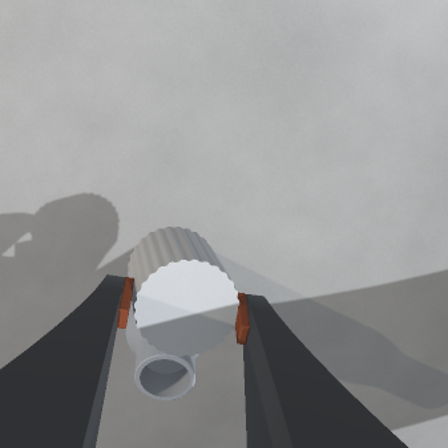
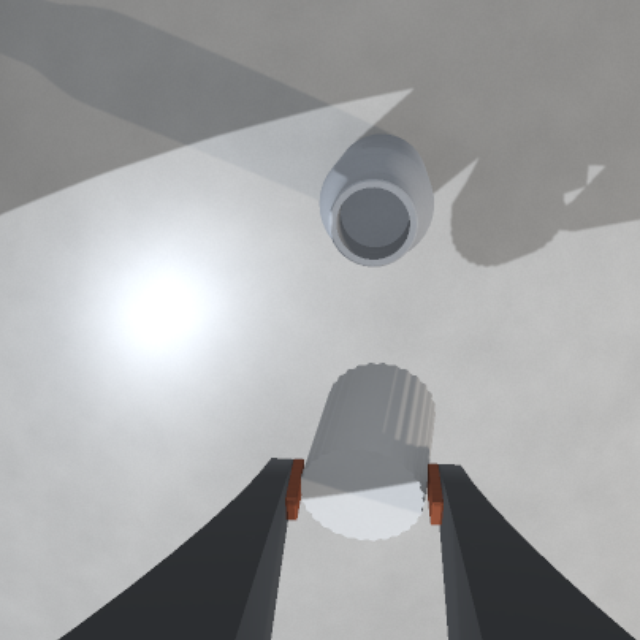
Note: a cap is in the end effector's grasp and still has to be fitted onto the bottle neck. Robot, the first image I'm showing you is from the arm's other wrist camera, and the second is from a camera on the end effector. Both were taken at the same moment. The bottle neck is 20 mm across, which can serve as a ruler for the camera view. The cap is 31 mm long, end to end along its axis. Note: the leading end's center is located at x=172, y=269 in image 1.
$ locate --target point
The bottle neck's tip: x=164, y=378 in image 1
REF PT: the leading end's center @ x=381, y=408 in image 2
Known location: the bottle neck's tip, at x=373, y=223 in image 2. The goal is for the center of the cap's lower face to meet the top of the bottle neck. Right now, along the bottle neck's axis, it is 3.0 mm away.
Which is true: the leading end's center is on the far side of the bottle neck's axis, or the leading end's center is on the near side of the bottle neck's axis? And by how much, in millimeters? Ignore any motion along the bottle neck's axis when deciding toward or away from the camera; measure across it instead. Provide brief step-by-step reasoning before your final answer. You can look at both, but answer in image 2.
Image 2: leading end at x=381, y=408, bottle neck at x=373, y=223
Image 1: leading end at x=172, y=269, bottle neck at x=164, y=378
Let g be the gap along the axis, d the offset away from image 2's camera, and s the offset to the right in image 2
s ≈ 5.6 mm
In image 2 it looks 42.2 mm out along the axis: 0.19 g + 0.98 d - 0.09 s = 42.2
In image 1 it looks -31.7 mm out along the axis: 0.63 g - 0.76 d - 0.12 s = -31.7
Solving: g = 2.7 mm, d = 43.1 mm
=> 43.1 mm to the far side
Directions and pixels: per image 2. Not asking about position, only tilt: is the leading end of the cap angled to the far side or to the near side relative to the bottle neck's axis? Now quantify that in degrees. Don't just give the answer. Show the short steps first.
If it were straight, the cap would be seen about 25° from end-on
It's seen about 37° from end-on
Its tail end leans 37 - 25 = 12° to the far side, so its leading end points to the near side
=> 12° to the near side
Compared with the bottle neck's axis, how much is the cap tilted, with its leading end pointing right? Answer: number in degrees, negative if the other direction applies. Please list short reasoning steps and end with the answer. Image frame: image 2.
Leading end at x=381, y=408
30 mm back along its center line: x=361, y=494
If it were straight, that would be at x=377, y=472
The difference has a component of 13.8 px left
At about 4.98 px/mm, that's 13.8 / 4.98 = 2.8 mm
Its tail end leans asin(2.8 / 30) = 5° that way, so its leading end points right
=> 5
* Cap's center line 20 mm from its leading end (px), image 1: x=181, y=293
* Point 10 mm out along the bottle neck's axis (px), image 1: x=164, y=398
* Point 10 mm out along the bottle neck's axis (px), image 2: x=371, y=232
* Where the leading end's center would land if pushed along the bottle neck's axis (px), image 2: x=381, y=403
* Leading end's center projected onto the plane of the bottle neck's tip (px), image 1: x=172, y=264
